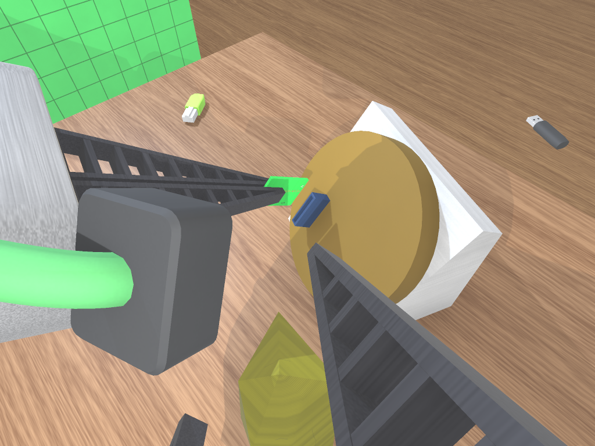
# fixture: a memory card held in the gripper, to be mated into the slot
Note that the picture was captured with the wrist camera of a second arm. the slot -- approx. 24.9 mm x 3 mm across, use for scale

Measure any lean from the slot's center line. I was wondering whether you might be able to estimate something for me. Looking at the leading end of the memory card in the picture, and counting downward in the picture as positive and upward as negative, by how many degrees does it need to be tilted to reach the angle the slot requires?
+6.2°
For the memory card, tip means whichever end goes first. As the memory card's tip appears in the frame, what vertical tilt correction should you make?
Tip tilted down
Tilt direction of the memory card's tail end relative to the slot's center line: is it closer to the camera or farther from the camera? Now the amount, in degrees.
7.9° closer
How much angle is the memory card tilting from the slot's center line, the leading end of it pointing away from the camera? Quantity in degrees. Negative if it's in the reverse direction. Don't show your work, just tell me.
7.9
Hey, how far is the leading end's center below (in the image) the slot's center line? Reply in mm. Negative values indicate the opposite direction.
-11
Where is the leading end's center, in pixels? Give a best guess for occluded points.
(298, 192)
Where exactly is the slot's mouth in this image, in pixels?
(302, 209)
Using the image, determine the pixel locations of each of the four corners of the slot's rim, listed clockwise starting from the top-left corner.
(311, 195), (313, 198), (294, 223), (293, 219)
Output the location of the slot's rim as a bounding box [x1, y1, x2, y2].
[293, 195, 313, 223]
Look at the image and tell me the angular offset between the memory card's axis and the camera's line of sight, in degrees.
44.9
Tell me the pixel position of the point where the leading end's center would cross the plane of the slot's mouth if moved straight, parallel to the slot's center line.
(308, 193)
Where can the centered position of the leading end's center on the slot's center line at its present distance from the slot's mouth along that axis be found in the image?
(293, 208)
